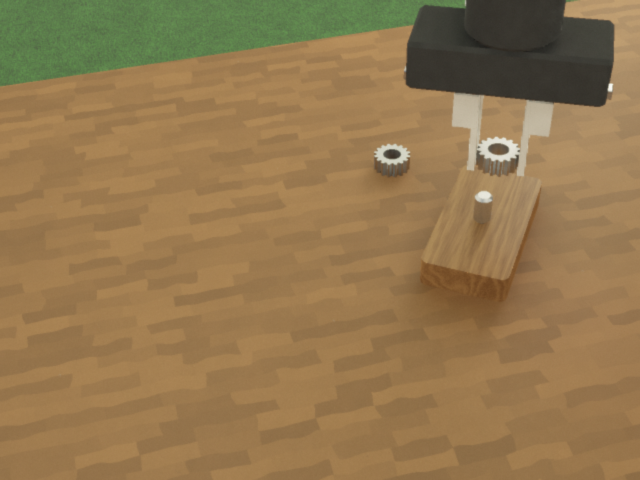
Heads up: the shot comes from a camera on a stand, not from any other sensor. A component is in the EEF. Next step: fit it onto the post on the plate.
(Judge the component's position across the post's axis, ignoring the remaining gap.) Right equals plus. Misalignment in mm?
5.7 mm

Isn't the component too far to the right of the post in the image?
Yes

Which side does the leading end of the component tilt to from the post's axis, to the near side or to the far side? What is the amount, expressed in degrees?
0°

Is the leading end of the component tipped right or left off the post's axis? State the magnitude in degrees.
0°
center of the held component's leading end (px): [496, 164]
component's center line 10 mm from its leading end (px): [498, 151]
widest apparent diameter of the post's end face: 12 px
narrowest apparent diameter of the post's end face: 7 px
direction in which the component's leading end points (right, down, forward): [0.03, 0.76, 0.65]
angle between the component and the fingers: 0°
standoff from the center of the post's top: 24.2 mm
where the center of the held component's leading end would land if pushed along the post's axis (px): [493, 195]
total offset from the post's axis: 5.8 mm
